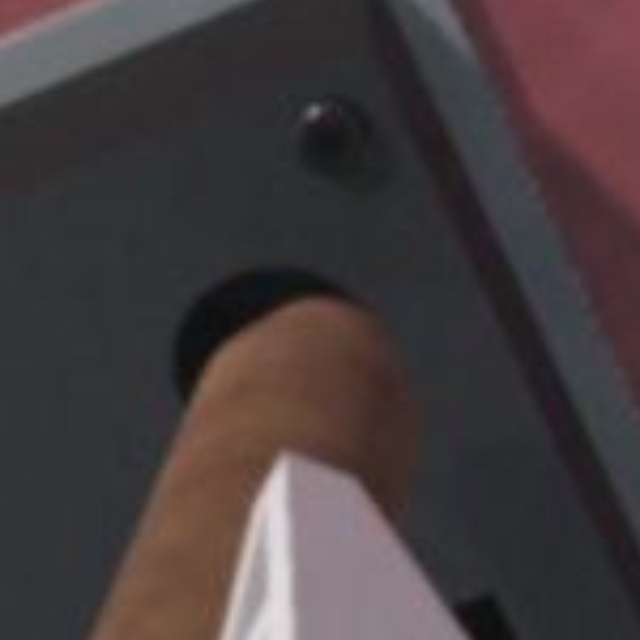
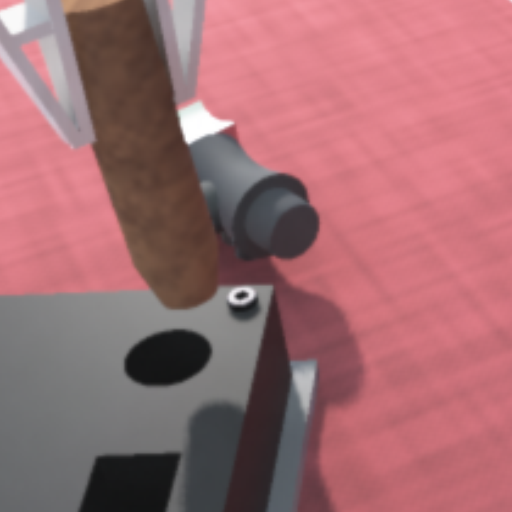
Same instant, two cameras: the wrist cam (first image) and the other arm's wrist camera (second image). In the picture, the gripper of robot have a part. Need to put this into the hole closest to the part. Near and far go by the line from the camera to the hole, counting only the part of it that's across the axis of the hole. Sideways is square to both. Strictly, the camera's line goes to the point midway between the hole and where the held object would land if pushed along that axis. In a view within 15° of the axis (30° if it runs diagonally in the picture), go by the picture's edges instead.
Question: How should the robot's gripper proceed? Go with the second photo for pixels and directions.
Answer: Swing the part's tail end 3° right and 7° towards the camera, pivoting on its tip. Shift the part 7 mm left and 2 mm towards the camera. Then slide it straight in.
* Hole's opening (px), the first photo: (276,363)
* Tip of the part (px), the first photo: (323,367)
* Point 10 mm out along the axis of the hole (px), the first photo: (273,423)
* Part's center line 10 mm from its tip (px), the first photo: (305,426)
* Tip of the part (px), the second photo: (189,293)
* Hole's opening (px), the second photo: (168,357)
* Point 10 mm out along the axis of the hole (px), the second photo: (157,318)
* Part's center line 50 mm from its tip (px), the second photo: (111,56)
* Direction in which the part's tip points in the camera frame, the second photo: [0.11, 0.82, 0.56]
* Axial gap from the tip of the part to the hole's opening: 13 mm
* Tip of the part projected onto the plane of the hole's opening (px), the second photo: (202,342)
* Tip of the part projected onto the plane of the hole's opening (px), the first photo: (324,294)
